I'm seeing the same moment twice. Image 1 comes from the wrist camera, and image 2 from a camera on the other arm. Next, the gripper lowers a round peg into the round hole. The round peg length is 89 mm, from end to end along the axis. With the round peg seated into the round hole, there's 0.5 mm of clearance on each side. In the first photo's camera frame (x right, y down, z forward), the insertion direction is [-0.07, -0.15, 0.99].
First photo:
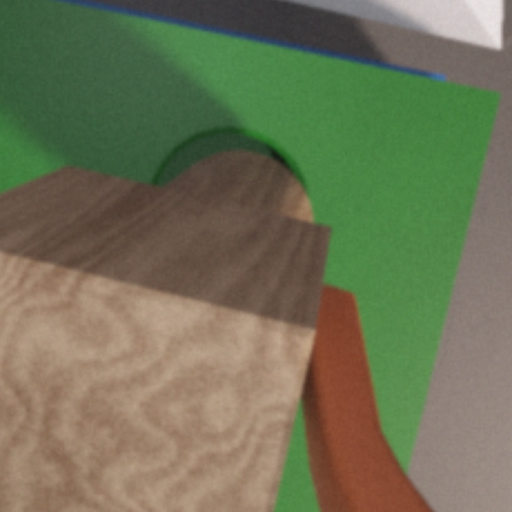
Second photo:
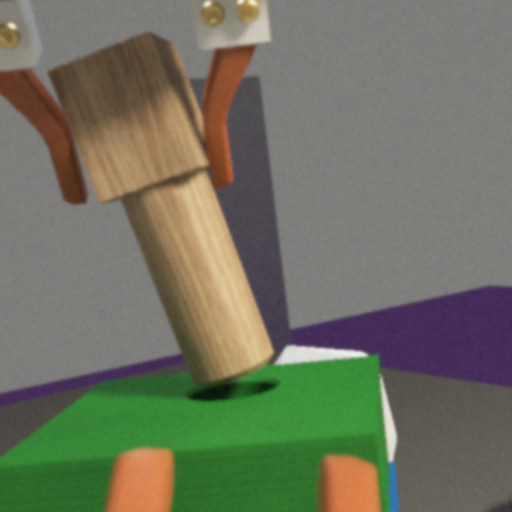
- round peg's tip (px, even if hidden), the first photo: (240, 222)
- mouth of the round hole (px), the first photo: (228, 208)
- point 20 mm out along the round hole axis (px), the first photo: (240, 234)
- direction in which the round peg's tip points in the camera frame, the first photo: [0.16, -0.14, 0.98]
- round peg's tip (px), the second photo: (235, 372)
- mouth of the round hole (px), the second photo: (232, 388)
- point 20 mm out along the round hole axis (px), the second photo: (222, 318)
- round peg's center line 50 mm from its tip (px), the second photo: (169, 200)
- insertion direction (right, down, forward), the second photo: [0.11, 0.98, 0.19]
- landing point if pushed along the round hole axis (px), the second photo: (237, 388)
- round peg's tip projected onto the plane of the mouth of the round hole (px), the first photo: (237, 216)
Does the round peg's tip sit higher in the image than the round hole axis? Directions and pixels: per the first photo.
no
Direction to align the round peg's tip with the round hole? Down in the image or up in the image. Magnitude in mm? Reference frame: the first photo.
up, 1.4 mm
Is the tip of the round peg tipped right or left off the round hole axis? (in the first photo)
right
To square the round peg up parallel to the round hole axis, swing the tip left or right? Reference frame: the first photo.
left
